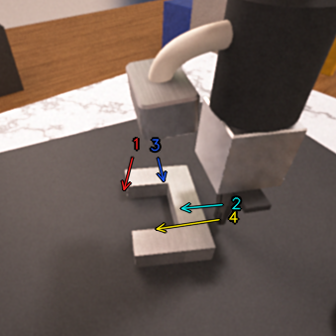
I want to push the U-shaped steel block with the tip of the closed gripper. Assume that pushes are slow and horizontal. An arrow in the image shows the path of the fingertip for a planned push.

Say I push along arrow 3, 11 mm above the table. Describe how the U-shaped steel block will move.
It slides along with almost no turn.
